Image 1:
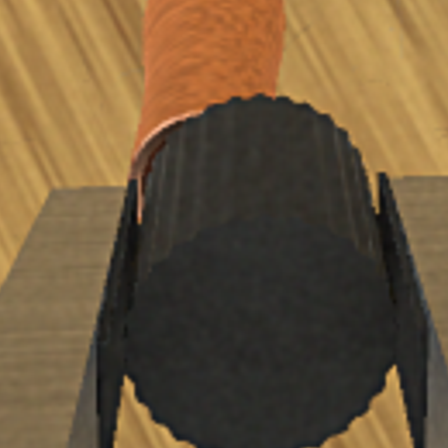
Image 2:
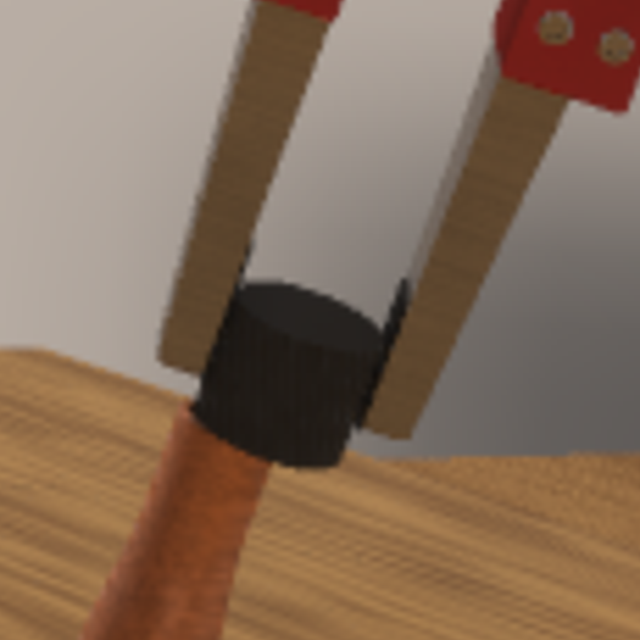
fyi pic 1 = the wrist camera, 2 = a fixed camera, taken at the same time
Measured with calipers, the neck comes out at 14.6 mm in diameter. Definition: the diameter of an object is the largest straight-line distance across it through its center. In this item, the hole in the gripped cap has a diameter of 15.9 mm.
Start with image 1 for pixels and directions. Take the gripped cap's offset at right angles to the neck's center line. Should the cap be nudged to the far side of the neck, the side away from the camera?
No
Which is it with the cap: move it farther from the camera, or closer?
Move it closer to the camera, 1.2 mm.
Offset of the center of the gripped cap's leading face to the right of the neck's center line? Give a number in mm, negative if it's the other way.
5.1
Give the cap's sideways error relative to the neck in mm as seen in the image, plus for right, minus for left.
+5.1 mm
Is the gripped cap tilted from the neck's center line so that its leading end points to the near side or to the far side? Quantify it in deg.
Near side, 2°
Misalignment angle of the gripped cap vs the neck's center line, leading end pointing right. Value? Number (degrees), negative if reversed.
0
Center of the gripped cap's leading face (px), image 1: [257, 197]
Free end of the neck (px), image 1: [204, 184]
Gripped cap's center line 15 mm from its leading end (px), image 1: [261, 314]
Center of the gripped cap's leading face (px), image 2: [267, 432]
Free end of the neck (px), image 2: [230, 421]
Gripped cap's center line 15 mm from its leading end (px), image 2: [303, 334]
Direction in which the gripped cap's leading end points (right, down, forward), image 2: [-0.29, 0.88, 0.36]
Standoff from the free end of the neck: 0.4 mm
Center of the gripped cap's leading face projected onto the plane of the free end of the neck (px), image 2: [266, 435]
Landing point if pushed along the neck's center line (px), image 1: [257, 194]
